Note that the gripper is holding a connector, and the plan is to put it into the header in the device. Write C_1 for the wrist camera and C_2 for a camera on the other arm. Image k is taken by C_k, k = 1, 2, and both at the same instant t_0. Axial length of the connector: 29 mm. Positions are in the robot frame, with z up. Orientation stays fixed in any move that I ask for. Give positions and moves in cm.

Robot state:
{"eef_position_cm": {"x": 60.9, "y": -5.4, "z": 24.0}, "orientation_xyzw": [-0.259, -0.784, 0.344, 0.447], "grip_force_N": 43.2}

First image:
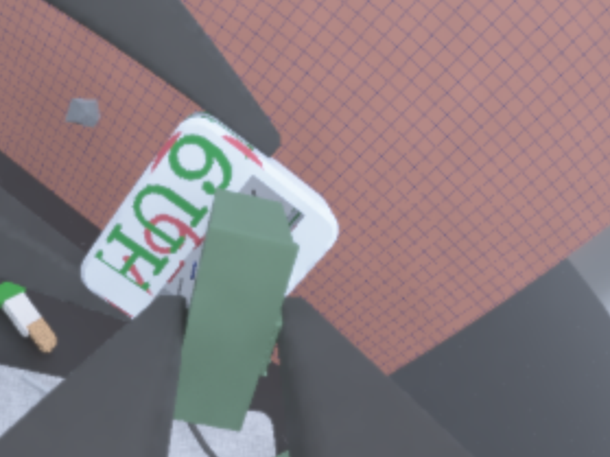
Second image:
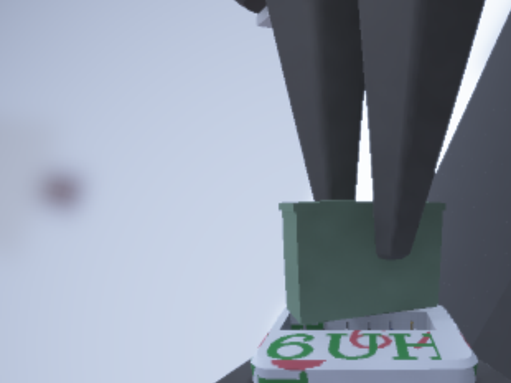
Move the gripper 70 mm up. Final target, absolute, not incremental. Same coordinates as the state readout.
{"x": 60.9, "y": -5.4, "z": 31.0}

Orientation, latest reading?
[-0.259, -0.784, 0.344, 0.447]
